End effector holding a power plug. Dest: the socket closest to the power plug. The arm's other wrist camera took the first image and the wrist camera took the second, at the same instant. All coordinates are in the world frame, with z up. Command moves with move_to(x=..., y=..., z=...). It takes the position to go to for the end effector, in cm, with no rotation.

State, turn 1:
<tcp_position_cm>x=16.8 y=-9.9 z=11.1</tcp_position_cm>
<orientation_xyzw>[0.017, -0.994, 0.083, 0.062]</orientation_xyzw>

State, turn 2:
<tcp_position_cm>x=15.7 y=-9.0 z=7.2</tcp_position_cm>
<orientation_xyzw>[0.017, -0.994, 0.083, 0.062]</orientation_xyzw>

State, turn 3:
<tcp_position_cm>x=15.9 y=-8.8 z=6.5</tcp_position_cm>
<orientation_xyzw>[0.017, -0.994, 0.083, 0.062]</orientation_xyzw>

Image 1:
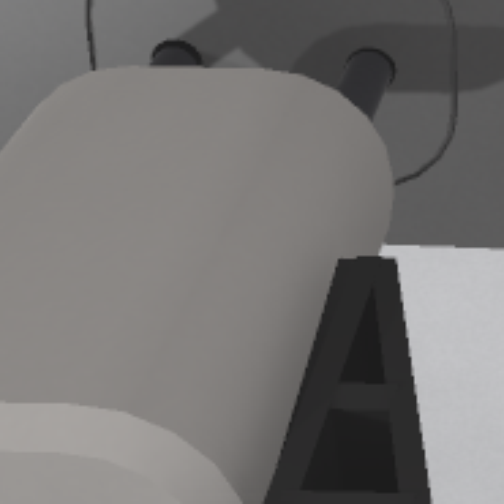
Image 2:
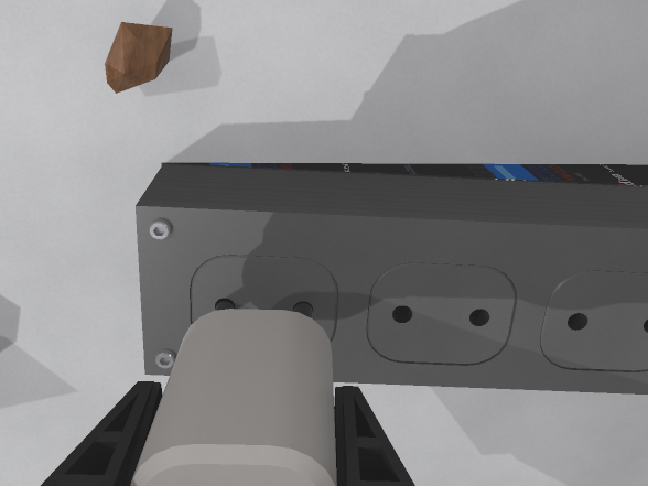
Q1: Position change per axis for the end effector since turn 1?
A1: x=-0.9 y=1.1 z=-4.6
